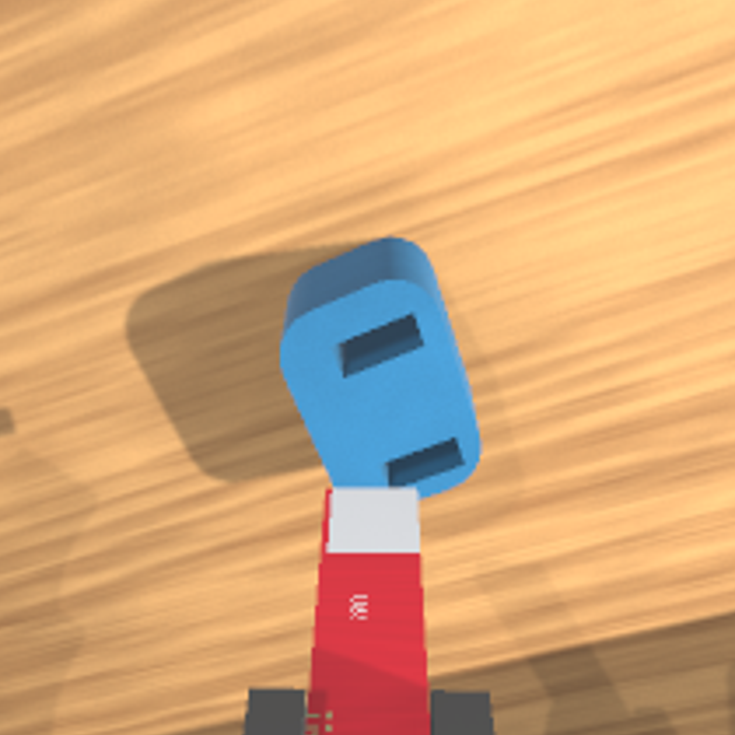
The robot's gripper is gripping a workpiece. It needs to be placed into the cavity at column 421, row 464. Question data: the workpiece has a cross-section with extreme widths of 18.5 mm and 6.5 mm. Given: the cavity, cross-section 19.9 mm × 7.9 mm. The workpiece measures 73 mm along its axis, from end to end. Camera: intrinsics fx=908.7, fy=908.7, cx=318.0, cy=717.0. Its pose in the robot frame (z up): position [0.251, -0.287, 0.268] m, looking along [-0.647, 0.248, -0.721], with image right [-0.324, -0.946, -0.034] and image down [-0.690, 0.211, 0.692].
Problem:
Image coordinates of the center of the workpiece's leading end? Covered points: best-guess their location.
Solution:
(371, 501)
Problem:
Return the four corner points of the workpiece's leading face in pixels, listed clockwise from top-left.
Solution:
(328, 489), (414, 489), (413, 512), (328, 512)
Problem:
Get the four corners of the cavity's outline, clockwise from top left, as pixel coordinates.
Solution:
(378, 464), (455, 437), (465, 464), (389, 491)
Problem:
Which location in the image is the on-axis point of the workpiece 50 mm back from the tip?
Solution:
(368, 661)
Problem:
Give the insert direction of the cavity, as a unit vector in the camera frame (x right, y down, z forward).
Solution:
[0.03, -0.69, 0.72]
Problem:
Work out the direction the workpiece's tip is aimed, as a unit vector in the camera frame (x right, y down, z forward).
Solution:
[0.05, -0.70, 0.71]
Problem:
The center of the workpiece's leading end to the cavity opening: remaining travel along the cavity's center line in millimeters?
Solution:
42.4 mm
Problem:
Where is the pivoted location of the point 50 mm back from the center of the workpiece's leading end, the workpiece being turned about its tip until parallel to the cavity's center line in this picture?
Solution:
(373, 658)
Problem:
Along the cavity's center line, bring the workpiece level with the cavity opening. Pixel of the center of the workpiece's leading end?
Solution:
(369, 408)
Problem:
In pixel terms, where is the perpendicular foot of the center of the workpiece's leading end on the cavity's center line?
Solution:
(431, 561)
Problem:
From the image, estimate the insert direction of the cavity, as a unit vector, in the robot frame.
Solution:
[0.00, 0.00, -1.00]
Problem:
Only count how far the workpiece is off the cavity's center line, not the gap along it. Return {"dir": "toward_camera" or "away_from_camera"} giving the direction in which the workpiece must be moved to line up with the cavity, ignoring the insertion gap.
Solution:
{"dir": "away_from_camera"}
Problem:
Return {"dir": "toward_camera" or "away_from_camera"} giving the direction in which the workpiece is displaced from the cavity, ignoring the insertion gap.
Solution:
{"dir": "toward_camera"}
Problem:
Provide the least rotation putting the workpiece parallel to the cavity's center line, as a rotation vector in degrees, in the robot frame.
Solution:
[1, 0, 0]
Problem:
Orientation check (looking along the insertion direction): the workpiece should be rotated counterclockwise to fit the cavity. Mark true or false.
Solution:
True
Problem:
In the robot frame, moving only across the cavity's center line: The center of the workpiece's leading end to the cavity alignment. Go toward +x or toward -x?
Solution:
-x
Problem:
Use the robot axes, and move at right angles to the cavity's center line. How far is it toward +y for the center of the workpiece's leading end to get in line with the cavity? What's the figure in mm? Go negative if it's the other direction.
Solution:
-8.1
